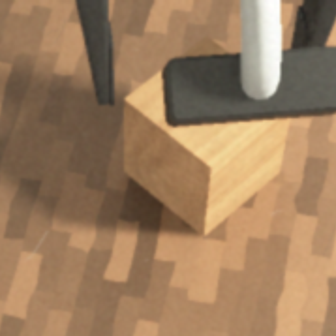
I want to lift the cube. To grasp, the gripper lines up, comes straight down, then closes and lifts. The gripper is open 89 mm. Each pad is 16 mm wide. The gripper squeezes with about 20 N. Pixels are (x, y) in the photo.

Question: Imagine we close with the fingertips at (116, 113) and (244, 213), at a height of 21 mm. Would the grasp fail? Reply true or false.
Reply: false
